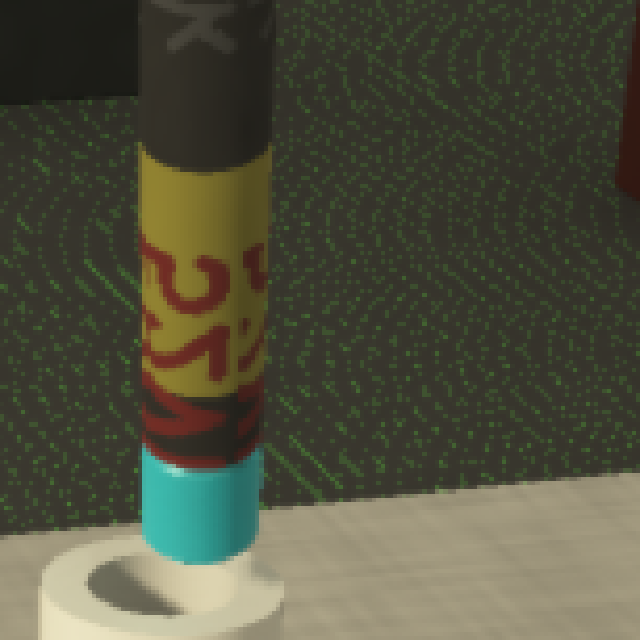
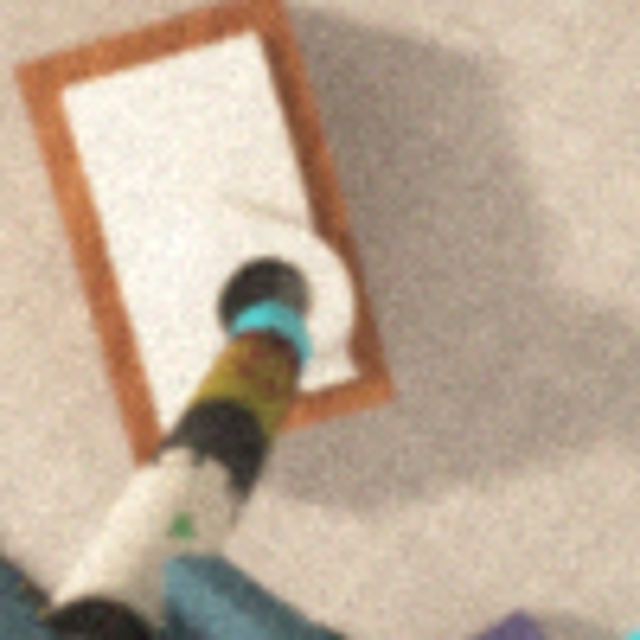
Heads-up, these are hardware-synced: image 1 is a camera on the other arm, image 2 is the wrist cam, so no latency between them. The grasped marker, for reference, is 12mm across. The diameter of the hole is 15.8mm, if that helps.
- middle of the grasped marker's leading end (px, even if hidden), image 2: [273, 343]
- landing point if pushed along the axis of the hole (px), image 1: [196, 594]
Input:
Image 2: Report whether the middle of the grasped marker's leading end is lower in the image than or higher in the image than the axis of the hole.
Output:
lower
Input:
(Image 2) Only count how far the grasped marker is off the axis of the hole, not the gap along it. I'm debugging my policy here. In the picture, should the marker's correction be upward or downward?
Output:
Upward
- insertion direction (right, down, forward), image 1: [0.02, 0.88, 0.48]
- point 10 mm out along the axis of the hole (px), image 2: [277, 318]
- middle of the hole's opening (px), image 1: [162, 584]
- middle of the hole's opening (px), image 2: [268, 309]
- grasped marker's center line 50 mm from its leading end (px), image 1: [206, 114]
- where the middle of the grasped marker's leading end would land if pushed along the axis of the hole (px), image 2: [267, 336]
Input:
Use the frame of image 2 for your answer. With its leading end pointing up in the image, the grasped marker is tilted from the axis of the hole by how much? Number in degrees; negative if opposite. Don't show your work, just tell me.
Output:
6.9
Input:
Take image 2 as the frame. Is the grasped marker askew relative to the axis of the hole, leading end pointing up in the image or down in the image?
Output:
up
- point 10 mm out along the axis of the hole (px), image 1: [167, 495]
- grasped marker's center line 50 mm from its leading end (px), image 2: [215, 451]
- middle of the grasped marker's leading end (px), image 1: [200, 533]
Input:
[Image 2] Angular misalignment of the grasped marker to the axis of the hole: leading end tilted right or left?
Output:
right
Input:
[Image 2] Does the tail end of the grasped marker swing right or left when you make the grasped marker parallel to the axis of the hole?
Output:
right
